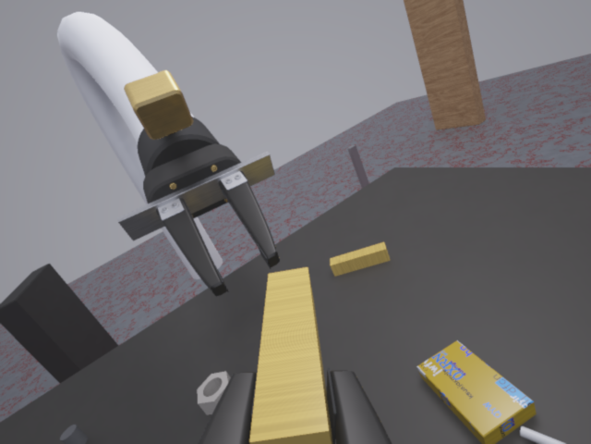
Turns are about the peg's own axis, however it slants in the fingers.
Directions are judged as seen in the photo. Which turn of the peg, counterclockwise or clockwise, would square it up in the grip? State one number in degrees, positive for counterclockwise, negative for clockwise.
-9

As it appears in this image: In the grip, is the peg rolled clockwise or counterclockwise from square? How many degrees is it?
counterclockwise, 9 degrees

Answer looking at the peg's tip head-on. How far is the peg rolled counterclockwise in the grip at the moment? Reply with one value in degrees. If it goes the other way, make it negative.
-9

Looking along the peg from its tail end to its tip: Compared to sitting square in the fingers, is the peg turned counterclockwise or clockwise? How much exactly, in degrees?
counterclockwise, 9 degrees
